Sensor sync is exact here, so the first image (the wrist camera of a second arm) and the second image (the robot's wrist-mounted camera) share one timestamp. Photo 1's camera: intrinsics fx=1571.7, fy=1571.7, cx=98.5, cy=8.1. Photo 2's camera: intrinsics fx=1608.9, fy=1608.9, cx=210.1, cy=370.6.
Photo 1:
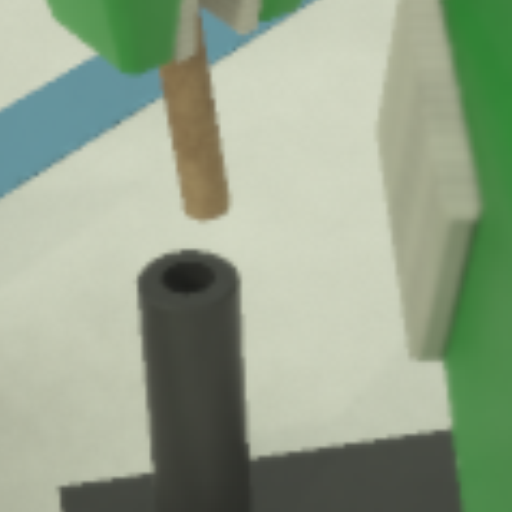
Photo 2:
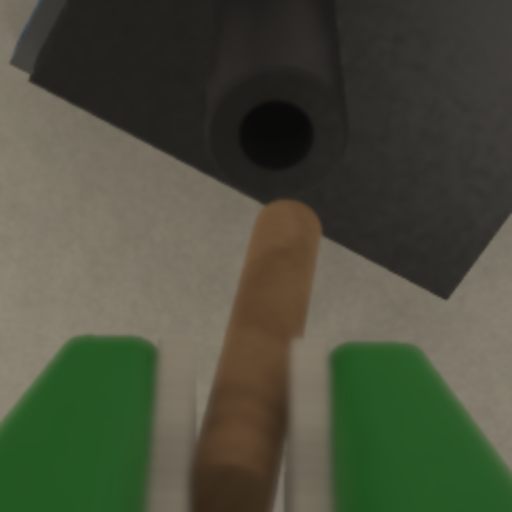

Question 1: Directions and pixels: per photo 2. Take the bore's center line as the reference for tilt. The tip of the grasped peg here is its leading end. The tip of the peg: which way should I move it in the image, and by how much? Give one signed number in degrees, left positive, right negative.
6°
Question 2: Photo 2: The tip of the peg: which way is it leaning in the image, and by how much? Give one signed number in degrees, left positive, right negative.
-6°
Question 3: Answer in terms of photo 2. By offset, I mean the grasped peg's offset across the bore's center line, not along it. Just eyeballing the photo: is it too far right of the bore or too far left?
It's too far right.
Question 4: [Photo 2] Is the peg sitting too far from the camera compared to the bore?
Yes
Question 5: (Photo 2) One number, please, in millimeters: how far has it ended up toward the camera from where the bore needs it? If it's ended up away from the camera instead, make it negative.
-3 mm
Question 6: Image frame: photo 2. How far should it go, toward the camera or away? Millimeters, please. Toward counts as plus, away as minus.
+3 mm
